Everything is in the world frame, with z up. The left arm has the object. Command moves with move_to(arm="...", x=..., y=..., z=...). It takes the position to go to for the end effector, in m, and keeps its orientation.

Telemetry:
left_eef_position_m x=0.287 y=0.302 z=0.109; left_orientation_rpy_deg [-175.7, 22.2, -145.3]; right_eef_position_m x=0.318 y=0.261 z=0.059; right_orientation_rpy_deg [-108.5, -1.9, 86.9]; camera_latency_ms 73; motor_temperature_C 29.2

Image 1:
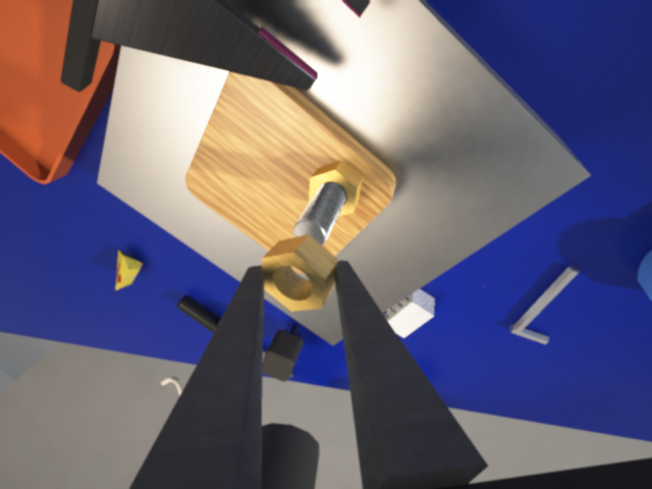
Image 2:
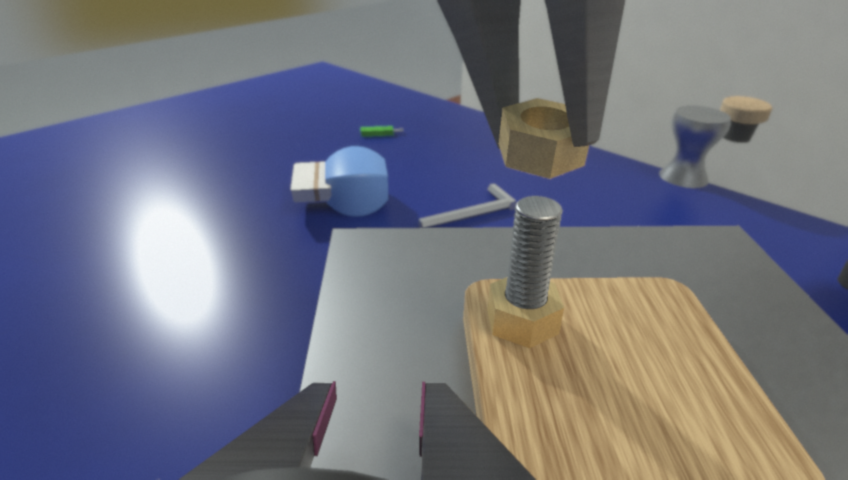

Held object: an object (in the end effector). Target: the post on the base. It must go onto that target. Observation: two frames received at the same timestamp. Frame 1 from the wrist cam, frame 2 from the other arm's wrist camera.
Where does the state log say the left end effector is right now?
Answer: x=0.287 y=0.302 z=0.109
